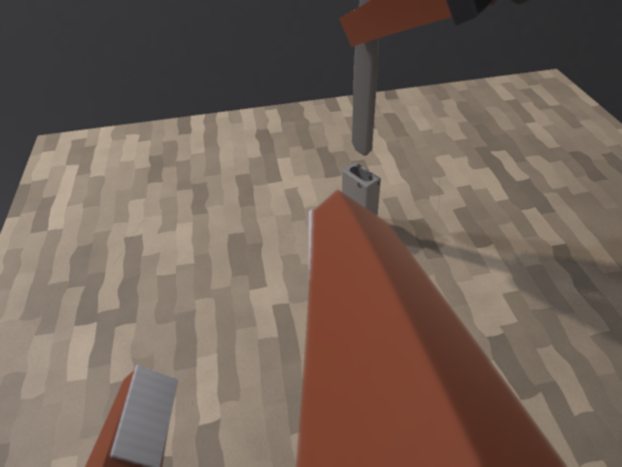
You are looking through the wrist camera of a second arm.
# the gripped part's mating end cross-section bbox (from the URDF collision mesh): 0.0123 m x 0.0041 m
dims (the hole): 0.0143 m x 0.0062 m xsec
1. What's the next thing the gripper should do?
Shift the gripped part 0.7 mm to the near side. Then guide it straight in.

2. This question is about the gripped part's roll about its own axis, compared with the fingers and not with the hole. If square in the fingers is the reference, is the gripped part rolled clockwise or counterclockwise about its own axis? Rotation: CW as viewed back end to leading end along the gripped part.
clockwise

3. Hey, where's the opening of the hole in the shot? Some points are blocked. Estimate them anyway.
(361, 173)

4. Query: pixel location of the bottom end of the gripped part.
(361, 152)

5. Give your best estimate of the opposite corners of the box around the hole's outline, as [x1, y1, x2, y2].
[349, 166, 373, 181]

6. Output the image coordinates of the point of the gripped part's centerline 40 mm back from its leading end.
(365, 74)

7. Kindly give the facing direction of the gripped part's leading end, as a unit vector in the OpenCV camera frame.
[0.03, 0.71, 0.70]

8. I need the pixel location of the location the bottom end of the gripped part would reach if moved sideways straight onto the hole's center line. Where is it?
(362, 153)

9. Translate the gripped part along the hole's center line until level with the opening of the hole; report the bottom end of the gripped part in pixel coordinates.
(360, 172)
